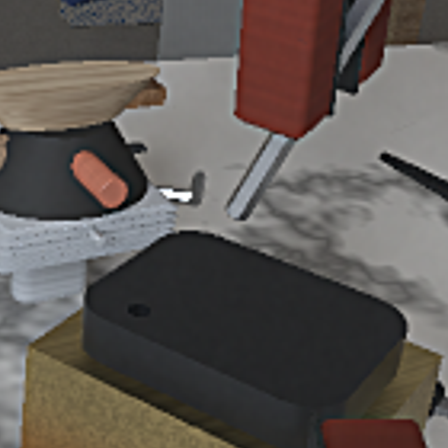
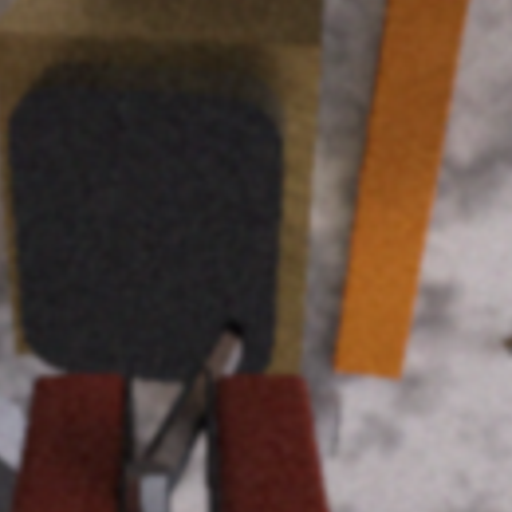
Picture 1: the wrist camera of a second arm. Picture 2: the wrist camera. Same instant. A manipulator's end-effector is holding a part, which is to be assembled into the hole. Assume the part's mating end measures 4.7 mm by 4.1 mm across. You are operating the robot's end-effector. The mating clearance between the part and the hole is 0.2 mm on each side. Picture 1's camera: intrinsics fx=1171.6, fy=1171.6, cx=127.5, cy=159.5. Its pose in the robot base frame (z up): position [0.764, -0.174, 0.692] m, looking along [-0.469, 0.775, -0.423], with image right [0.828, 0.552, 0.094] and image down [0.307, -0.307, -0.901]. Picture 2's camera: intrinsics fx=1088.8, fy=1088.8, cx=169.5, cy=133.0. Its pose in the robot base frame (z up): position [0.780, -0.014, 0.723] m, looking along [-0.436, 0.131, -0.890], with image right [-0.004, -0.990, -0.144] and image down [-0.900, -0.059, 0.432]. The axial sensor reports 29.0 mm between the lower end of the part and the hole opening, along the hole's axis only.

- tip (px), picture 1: x=235, y=213
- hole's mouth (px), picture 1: x=139, y=310
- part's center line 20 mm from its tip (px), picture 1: x=288, y=127
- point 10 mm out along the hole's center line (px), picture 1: x=144, y=266
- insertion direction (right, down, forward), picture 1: [-0.09, 0.90, 0.42]
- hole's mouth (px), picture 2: x=232, y=330
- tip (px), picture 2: x=225, y=347
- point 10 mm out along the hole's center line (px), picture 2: x=227, y=366
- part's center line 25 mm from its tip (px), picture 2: x=194, y=406
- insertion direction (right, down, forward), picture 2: [0.14, -0.43, 0.89]
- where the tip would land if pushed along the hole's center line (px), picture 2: x=242, y=241
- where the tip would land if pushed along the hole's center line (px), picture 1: x=215, y=348
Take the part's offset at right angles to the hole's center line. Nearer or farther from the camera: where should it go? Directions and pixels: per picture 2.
farther
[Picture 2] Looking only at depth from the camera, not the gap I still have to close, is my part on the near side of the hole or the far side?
It's on the near side.
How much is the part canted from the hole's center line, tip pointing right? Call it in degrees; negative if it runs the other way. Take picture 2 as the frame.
6
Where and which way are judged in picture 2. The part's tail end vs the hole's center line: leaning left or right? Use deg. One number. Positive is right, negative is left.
-6
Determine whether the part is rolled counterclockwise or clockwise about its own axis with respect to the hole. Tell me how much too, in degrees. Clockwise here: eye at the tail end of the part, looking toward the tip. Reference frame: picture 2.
Hard to tell from this view: somewhere between 19° clockwise and 18° counterclockwise. A closer look or another angle would help.
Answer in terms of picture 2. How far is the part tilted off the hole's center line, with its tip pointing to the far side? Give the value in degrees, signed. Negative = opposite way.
20
